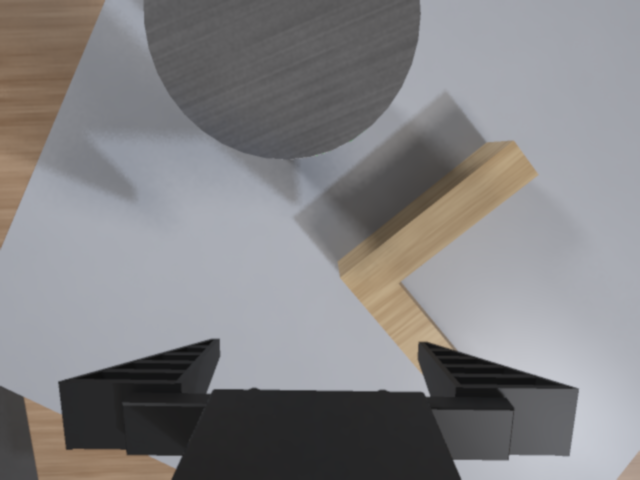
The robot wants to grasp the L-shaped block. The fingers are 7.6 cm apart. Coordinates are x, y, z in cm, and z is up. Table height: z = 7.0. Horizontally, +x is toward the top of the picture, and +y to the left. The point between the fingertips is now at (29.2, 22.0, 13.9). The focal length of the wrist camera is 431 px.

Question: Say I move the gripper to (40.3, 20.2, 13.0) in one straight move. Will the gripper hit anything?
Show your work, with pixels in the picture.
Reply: Path of the gripper's tip: (318, 348) to (367, 44)
Height above the table: 6.9 cm to 6.0 cm
After 6.1 cm, the body of the gripper hits the can at (293, 156).
Answer: Yes.
